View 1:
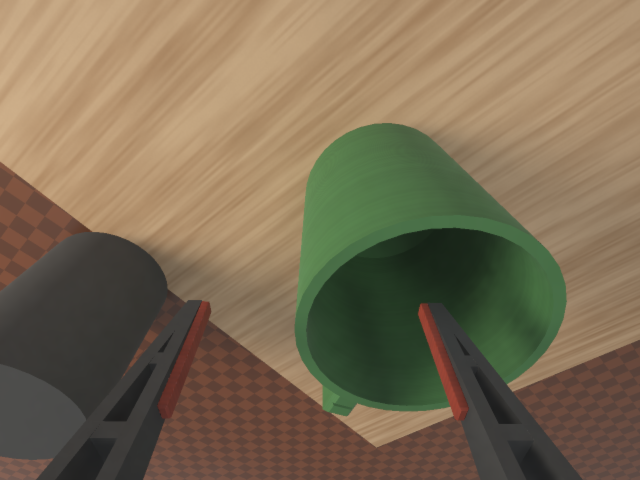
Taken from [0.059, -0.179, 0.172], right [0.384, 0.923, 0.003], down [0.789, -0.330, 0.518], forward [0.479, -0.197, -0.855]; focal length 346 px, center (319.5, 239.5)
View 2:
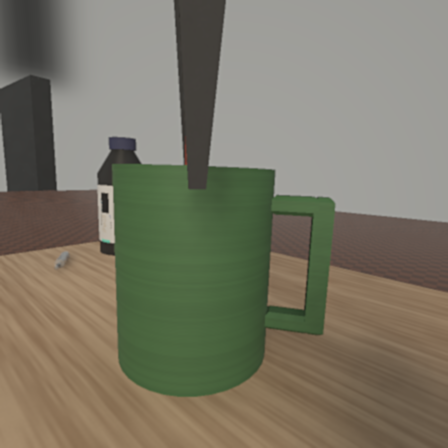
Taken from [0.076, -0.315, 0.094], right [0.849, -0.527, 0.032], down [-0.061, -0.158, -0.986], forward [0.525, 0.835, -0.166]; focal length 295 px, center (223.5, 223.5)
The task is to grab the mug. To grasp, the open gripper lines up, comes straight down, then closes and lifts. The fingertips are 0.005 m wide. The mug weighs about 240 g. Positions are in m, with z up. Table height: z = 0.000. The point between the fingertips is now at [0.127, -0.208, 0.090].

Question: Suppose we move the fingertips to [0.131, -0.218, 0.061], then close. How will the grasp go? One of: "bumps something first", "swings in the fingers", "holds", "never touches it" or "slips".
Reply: holds

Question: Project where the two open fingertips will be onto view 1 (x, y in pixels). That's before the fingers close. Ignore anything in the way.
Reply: [214, 269] and [378, 271]

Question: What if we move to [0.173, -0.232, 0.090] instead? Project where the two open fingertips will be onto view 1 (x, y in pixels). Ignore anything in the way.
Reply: [221, 406] and [388, 408]

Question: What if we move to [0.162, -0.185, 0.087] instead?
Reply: [321, 349] and [504, 351]
